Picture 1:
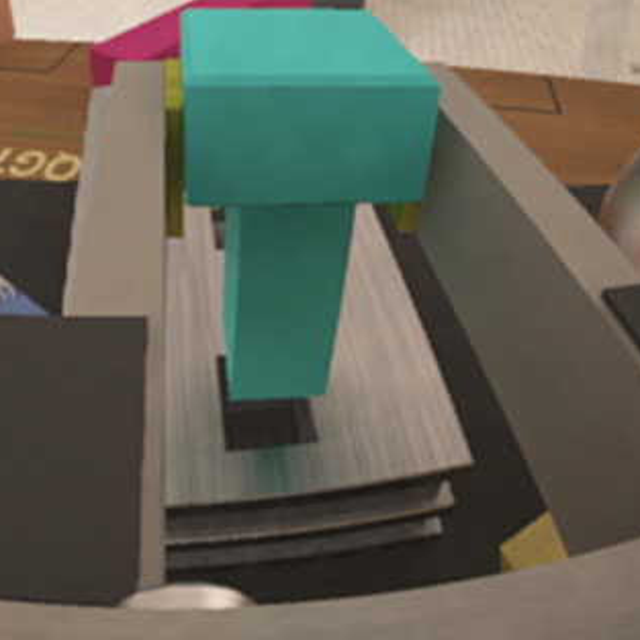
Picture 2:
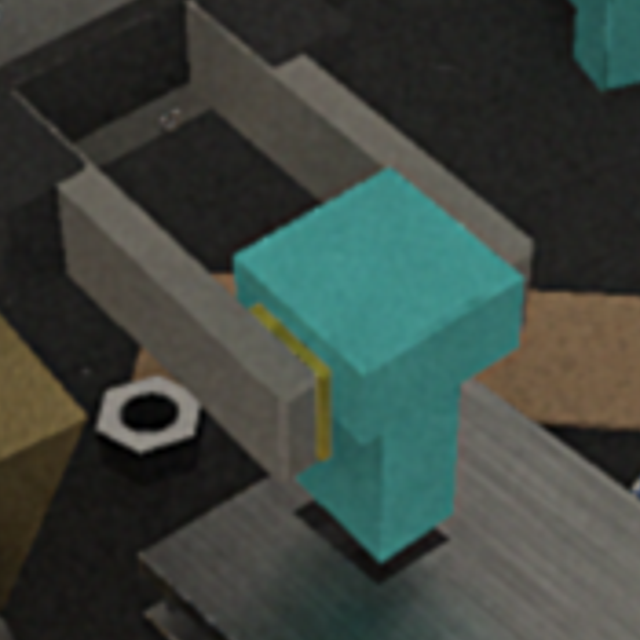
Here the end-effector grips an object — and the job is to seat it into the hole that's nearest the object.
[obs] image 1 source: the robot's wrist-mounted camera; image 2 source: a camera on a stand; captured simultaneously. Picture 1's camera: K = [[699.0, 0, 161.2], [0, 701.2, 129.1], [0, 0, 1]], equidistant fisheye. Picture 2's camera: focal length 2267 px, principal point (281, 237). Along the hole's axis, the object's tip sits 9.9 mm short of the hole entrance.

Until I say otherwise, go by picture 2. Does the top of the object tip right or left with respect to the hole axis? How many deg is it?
right, 1°

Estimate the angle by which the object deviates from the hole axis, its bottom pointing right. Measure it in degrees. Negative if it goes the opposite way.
-1

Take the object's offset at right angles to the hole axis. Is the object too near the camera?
Yes

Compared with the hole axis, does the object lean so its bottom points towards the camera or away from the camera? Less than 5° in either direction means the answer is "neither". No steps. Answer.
away

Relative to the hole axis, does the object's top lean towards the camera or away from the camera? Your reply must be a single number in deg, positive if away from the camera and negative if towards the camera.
-7
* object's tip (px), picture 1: (270, 352)
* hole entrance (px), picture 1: (264, 397)
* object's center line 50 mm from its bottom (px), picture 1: (293, 89)
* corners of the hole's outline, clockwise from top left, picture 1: (215, 355), (298, 347), (319, 442), (225, 452)
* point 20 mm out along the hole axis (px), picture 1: (266, 325)
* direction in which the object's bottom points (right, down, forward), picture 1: [0.01, 0.91, 0.42]
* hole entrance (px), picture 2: (370, 525)
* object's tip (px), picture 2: (374, 496)
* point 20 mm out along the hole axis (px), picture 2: (370, 442)
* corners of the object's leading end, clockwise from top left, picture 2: (296, 479), (368, 434), (453, 514), (380, 562)
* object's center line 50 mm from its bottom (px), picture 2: (377, 297)
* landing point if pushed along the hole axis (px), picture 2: (374, 537)
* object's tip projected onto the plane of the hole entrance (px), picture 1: (269, 386)
